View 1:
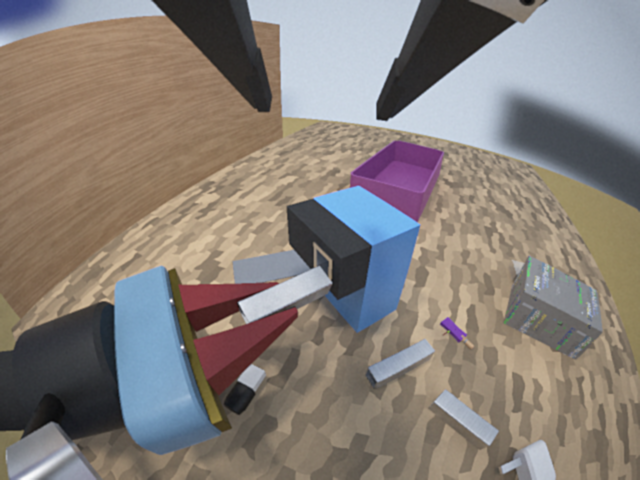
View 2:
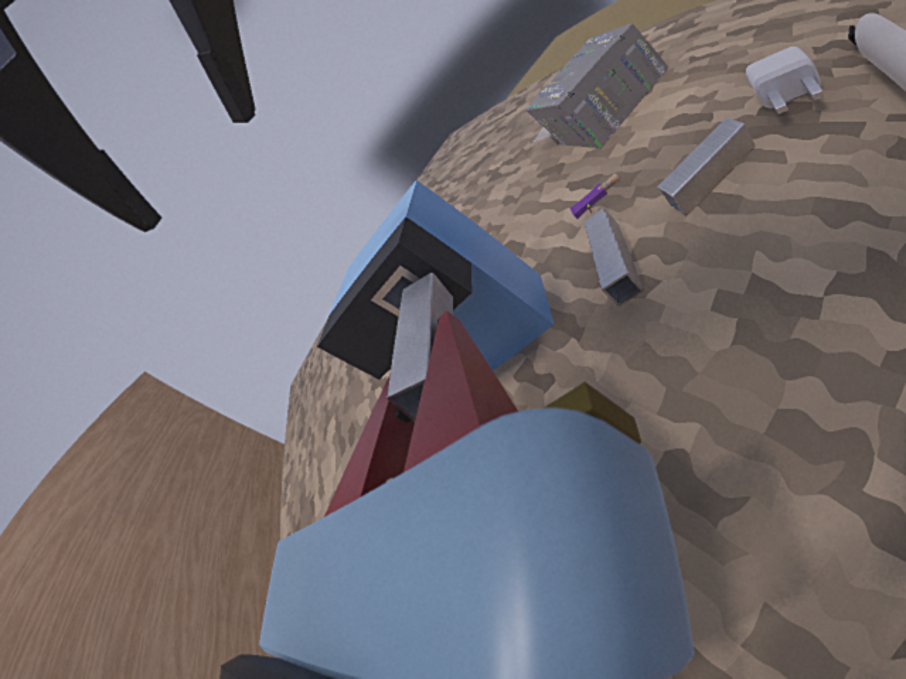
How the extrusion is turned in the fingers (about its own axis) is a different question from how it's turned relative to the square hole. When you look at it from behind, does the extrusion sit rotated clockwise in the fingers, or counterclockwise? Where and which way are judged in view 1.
clockwise

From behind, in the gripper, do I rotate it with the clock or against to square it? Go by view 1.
against

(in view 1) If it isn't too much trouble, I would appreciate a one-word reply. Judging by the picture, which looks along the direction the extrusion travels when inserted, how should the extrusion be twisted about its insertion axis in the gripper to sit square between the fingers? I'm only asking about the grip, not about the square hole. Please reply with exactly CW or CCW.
CCW

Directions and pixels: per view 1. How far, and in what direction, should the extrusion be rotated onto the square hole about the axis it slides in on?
17 degrees counterclockwise

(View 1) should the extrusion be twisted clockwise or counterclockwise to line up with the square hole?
counterclockwise

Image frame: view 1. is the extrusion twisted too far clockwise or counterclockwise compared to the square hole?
clockwise

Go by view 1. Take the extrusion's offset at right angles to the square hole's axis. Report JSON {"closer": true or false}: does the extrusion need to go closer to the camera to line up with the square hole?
{"closer": false}

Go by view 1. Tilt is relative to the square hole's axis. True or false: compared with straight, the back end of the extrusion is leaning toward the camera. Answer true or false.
true

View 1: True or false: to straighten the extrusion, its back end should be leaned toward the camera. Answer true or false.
false

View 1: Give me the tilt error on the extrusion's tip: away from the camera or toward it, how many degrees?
Away from the camera, 2°

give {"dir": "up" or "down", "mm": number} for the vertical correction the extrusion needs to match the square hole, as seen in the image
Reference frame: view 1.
{"dir": "up", "mm": 10.2}

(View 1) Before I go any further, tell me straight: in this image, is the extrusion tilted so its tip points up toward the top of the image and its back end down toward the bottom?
Yes

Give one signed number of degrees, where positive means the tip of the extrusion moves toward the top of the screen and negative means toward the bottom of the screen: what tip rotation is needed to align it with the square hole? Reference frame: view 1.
-3
